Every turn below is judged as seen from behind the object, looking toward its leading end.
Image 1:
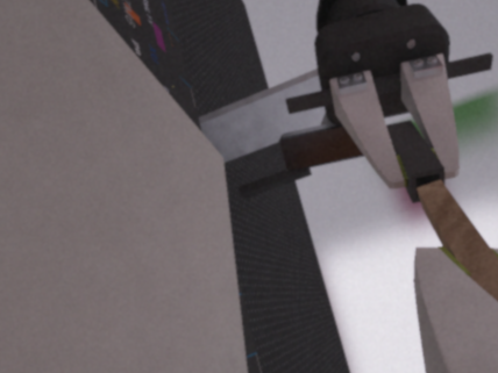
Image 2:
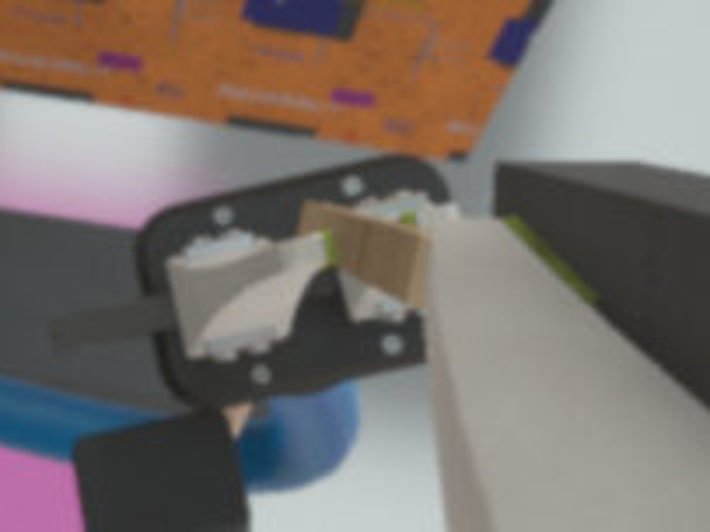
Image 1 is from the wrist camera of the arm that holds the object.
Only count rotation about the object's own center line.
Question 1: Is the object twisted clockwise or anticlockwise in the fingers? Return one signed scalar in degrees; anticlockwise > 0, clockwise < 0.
23.3
